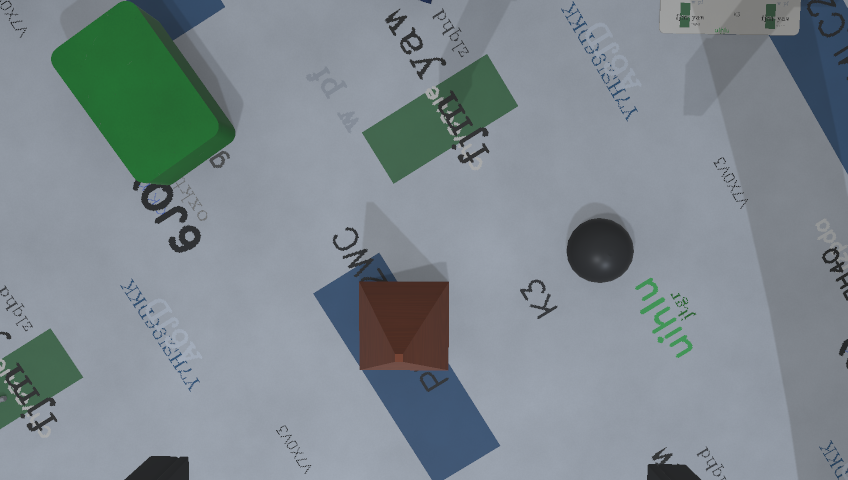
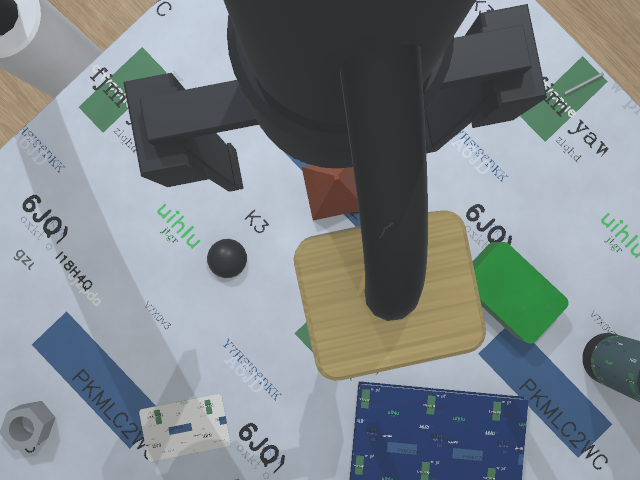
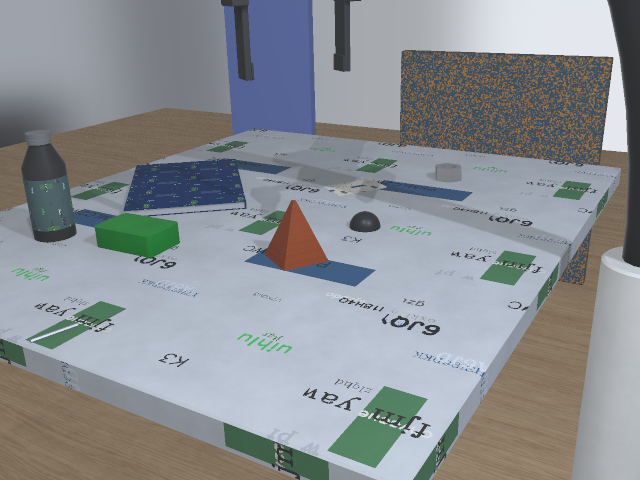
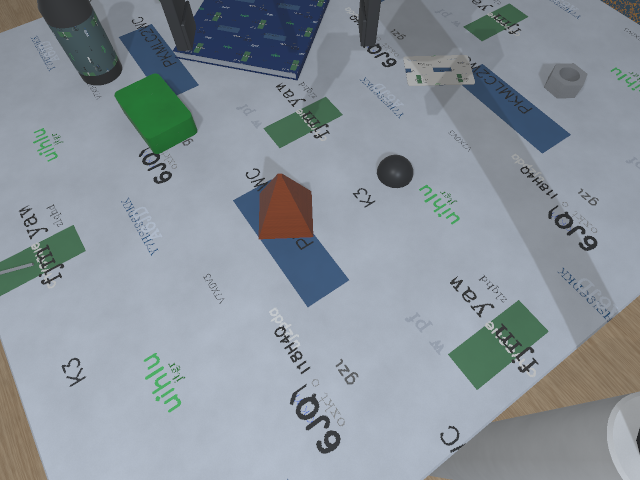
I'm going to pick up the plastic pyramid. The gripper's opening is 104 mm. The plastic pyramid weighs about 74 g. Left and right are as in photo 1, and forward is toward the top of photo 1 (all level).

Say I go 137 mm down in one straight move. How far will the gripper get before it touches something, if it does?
All the way
